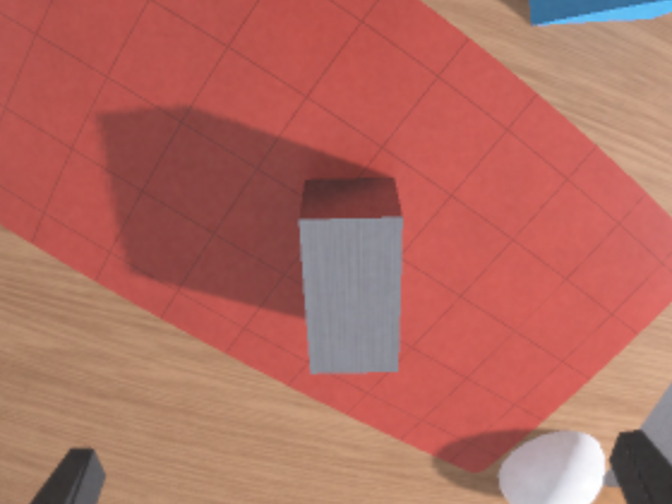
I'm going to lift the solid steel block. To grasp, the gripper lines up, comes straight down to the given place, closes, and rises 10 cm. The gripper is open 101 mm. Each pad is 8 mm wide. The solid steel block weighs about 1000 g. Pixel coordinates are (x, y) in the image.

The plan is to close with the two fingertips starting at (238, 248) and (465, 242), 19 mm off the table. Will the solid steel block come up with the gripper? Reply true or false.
true
